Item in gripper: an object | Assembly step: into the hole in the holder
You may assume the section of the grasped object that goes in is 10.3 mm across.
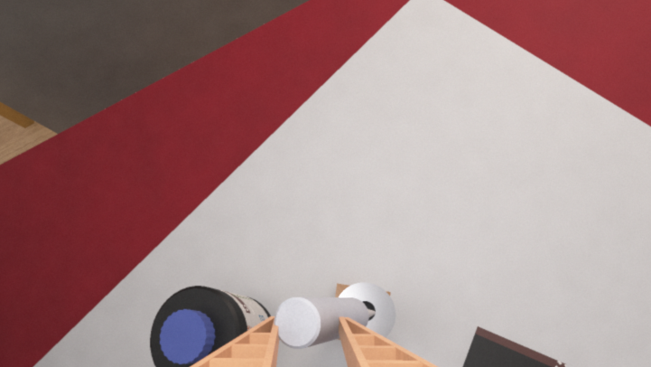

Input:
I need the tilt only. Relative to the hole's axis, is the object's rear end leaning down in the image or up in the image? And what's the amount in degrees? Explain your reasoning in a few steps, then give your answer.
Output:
Tip at (373, 312)
50 mm back along its center line: (352, 315)
If it were straight, that would be at (382, 309)
The difference has a component of 5.5 px down in the image
At about 2.06 px/mm, that's 5.5 / 2.06 = 2.7 mm
Its rear end leans asin(2.7 / 50) = 3° that way, so its tip points up in the image
Answer: down, 3 deg
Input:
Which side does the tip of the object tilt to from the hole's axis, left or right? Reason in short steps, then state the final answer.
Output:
Tip at (373, 312)
50 mm back along its center line: (352, 315)
If it were straight, that would be at (382, 309)
The difference has a component of 30.2 px left
At about 2.02 px/mm, that's 30.2 / 2.02 = 15.0 mm
Its rear end leans asin(15.0 / 50) = 17° that way, so its tip points right
Answer: right
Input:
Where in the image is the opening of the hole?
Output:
(365, 310)
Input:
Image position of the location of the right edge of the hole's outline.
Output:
(375, 310)
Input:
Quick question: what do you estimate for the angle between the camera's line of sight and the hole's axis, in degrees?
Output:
4 deg
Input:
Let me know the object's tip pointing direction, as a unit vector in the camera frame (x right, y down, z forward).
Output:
[0.40, 0.20, 0.90]
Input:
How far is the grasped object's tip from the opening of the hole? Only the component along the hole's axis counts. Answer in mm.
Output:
Can't tell exactly when looking along the axis: probably 0 to 6 mm. A look from the side would settle it.
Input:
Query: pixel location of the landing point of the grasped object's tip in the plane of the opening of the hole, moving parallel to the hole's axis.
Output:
(373, 312)
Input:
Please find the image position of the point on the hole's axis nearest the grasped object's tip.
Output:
(365, 310)
